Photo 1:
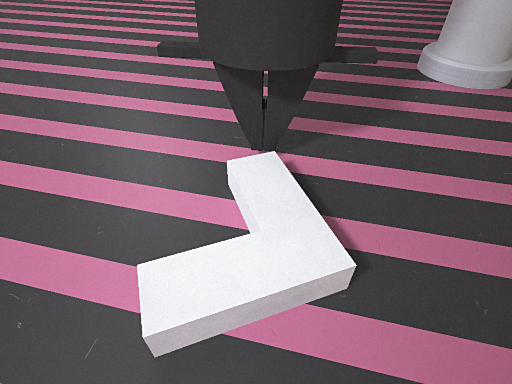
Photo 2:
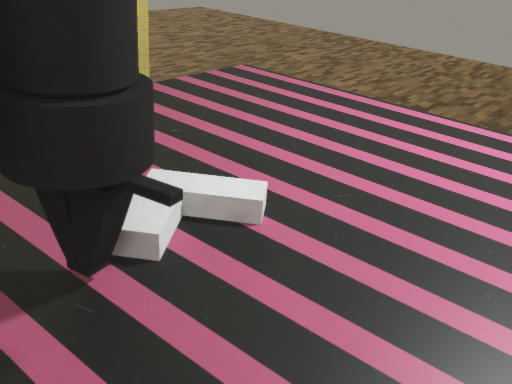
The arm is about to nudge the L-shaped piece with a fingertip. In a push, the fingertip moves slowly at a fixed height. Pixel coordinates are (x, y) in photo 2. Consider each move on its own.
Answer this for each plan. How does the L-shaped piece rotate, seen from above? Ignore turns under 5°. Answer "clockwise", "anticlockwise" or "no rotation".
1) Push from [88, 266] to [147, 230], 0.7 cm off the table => no rotation
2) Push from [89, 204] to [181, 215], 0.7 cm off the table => anticlockwise
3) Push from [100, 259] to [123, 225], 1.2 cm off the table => clockwise
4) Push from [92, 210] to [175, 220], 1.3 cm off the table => anticlockwise
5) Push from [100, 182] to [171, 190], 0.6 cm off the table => clockwise
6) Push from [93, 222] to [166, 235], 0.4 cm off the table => anticlockwise
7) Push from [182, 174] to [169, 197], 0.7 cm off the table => anticlockwise
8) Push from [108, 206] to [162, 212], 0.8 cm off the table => anticlockwise
